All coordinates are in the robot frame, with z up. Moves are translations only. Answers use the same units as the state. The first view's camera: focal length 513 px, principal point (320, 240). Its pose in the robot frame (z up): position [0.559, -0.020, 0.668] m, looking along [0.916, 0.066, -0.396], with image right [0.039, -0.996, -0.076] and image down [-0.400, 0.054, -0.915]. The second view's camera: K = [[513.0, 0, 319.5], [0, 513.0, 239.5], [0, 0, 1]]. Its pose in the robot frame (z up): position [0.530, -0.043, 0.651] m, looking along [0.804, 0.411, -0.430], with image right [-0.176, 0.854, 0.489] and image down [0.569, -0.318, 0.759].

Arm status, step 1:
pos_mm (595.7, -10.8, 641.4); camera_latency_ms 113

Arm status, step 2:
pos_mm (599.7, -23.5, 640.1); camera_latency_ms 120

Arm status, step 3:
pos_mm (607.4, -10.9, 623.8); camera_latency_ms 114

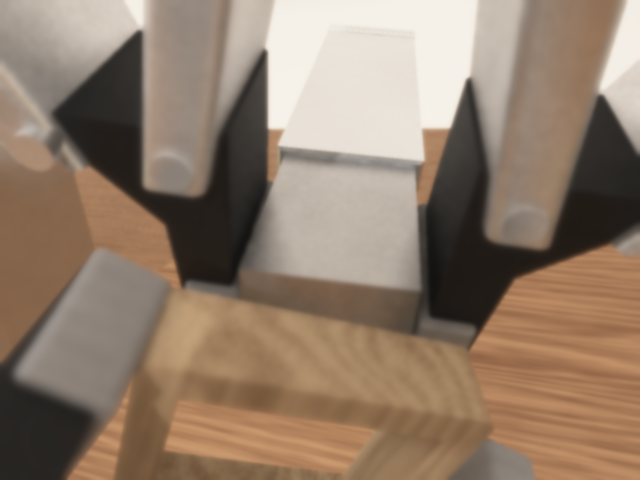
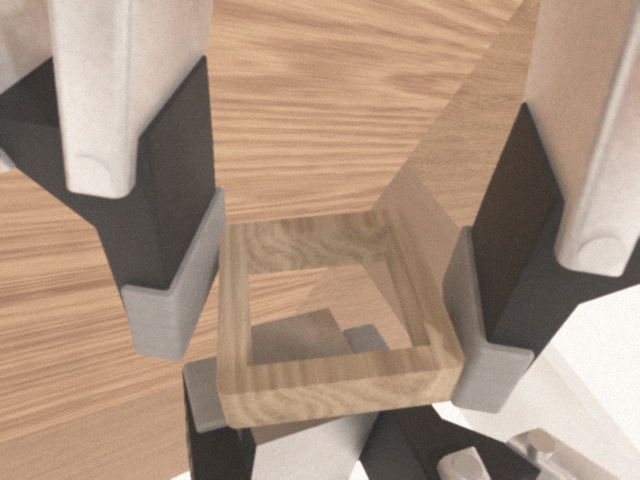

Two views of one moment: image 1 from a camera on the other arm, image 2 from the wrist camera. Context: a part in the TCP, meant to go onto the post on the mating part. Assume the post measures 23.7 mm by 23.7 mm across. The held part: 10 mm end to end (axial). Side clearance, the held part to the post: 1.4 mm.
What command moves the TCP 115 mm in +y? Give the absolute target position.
(607.4, 104.1, 623.8)
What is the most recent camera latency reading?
114 ms
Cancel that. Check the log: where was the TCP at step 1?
(595.7, -10.8, 641.4)
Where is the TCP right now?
(607.4, -10.9, 623.8)
